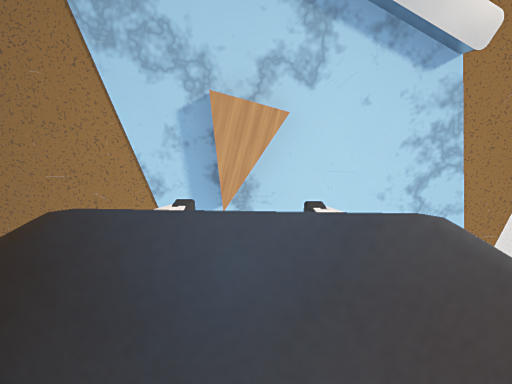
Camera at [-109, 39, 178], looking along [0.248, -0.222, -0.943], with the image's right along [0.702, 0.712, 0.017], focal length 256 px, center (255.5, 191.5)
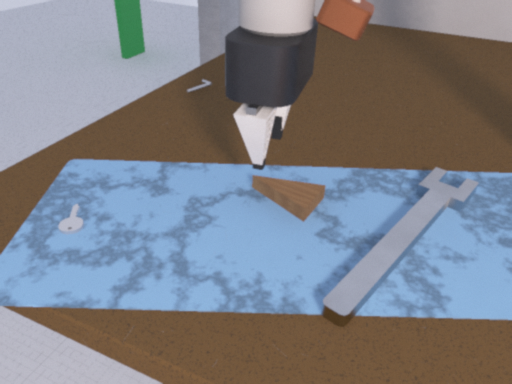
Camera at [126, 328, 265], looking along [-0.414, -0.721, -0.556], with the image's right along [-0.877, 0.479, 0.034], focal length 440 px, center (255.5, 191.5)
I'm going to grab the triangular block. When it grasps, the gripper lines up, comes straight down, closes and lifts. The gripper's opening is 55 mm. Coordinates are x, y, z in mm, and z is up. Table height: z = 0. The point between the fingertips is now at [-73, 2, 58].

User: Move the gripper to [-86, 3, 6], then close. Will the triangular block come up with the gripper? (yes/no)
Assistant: yes
